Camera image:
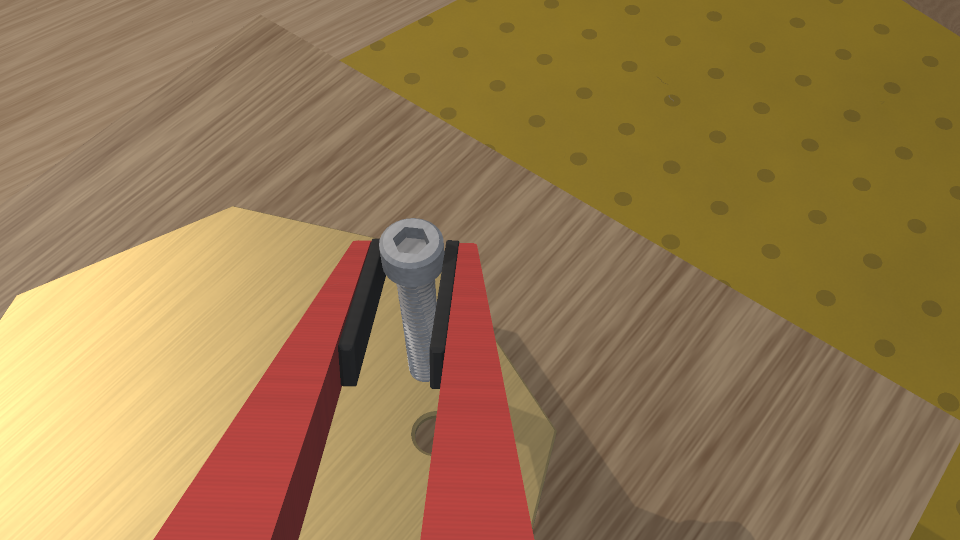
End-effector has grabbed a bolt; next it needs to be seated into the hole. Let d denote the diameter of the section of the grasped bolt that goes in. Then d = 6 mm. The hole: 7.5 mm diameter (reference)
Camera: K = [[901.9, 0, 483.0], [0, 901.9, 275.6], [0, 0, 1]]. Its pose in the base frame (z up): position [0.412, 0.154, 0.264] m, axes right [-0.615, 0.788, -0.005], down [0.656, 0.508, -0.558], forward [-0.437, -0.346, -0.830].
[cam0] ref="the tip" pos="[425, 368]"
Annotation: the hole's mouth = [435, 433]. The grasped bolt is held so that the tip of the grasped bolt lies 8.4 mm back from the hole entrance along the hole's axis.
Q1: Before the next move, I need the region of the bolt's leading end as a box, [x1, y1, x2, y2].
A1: [409, 354, 442, 382]
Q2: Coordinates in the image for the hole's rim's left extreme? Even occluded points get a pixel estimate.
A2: [414, 436]
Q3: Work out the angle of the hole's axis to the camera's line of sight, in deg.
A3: 24°
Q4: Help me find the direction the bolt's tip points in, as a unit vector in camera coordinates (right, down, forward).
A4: [0.01, 0.59, 0.81]
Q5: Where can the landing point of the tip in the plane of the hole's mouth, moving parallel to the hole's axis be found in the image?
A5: [428, 389]
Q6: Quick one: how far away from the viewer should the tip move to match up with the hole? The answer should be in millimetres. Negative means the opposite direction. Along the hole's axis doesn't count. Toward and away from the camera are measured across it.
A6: -8.7
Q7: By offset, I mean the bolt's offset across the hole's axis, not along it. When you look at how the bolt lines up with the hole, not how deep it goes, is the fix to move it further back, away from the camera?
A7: No
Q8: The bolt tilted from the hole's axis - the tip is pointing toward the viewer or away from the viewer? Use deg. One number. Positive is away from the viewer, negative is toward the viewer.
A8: -2
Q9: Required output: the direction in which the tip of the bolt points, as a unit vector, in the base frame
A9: [0.03, 0.03, -1.00]
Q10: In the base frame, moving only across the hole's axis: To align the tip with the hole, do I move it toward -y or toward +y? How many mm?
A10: +y, 6.5 mm
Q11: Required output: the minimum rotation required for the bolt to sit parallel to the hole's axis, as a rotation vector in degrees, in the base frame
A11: [-1, 2, 0]
